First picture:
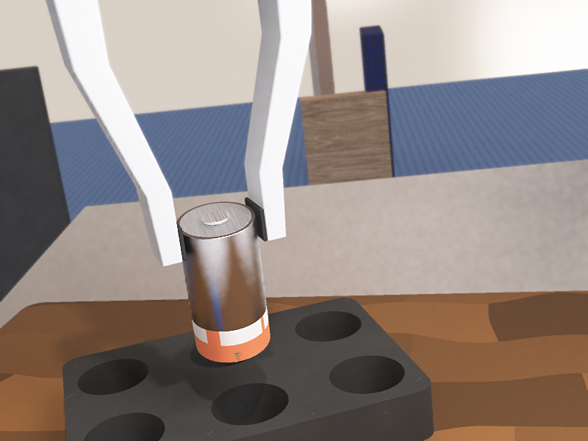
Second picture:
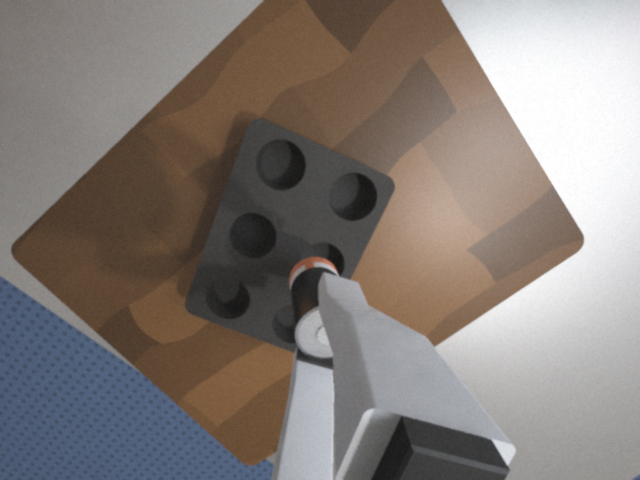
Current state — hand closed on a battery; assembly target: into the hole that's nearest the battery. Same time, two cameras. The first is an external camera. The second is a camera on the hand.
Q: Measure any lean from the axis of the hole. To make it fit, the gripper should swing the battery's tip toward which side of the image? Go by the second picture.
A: Right
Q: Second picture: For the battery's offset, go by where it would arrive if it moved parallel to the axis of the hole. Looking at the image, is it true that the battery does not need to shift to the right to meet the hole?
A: No
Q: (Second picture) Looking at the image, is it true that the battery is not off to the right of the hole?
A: Yes
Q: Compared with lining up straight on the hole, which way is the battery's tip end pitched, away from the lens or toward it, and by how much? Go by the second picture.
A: Toward the lens, 5°
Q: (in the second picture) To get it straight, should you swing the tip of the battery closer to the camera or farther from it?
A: farther
